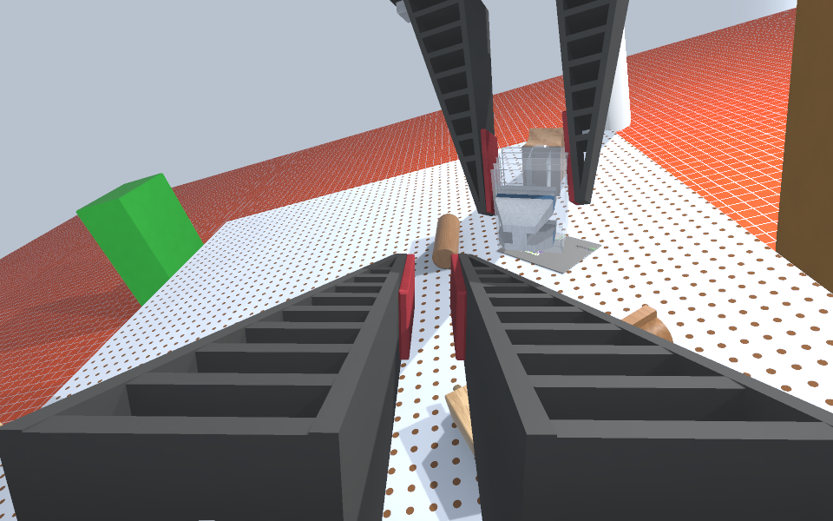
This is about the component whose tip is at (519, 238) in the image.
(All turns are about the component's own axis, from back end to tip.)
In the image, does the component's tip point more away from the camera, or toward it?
Toward

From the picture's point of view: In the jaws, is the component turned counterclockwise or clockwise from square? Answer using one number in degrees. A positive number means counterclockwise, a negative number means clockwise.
-10.6
